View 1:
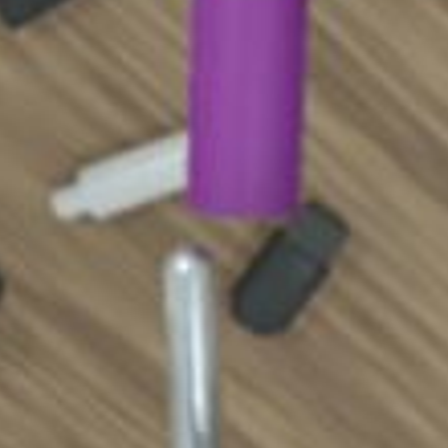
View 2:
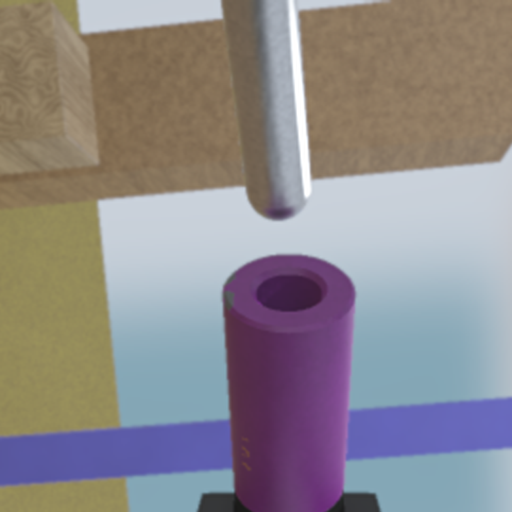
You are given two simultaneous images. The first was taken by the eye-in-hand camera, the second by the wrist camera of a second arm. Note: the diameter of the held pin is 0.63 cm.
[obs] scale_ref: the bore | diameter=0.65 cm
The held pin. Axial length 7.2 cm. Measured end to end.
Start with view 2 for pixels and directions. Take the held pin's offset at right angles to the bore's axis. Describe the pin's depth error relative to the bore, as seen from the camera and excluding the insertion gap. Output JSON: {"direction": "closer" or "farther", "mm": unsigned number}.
{"direction": "farther", "mm": 5.9}
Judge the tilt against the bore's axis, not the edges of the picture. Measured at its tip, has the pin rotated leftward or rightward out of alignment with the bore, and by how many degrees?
Rightward, 5°
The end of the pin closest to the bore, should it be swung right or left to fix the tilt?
It should be swung left.
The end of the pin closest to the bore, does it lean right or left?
It leans right.
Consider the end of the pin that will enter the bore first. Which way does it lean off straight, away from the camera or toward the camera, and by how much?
Away from the camera, 3°
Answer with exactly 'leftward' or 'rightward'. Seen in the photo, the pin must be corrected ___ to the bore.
rightward
